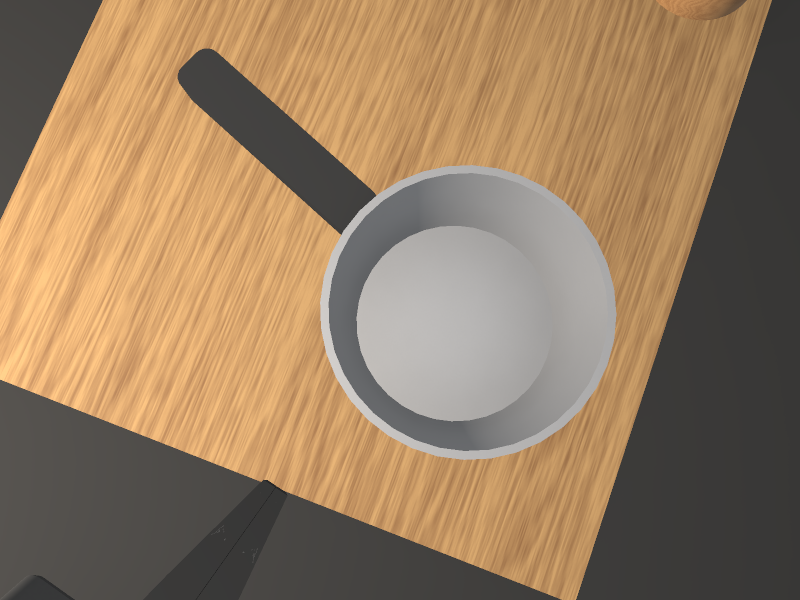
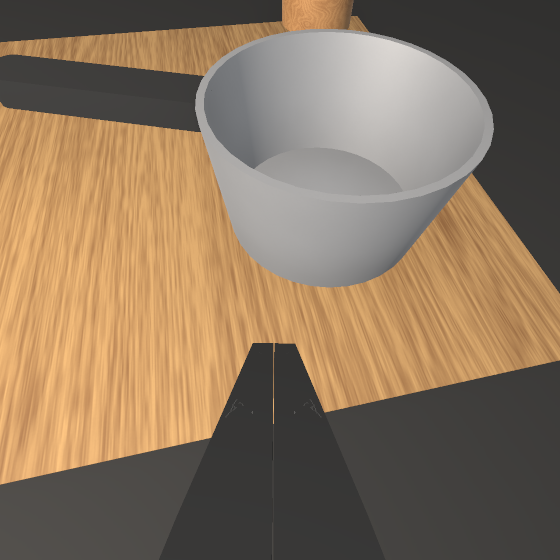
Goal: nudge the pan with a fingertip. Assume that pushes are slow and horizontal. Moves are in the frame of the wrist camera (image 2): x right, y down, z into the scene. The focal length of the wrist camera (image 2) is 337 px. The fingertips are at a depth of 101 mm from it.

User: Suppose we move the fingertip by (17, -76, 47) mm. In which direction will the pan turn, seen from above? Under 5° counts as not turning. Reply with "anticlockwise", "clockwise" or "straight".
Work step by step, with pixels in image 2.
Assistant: The push goes from (273, 361) to (314, 162).
In image 2, it goes mostly up.
The center of mass is at (316, 170). Projected to the push's height, it's at (321, 132).
The push's line passes through the center of mass.
Pushing up, through the center of mass, slides it with almost no turn.
Answer: straight

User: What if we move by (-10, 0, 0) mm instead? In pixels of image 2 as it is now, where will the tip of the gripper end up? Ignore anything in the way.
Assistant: (240, 360)
